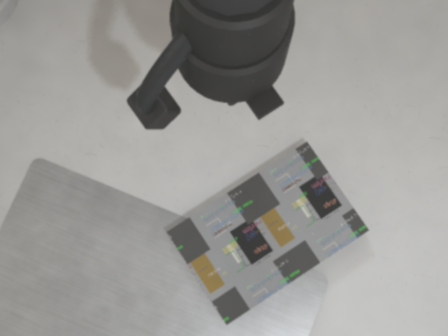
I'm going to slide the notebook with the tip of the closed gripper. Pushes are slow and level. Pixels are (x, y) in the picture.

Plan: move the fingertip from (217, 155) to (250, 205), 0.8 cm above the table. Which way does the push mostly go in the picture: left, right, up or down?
down

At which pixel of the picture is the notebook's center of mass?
(267, 232)

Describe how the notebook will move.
It slides along with almost no turn.
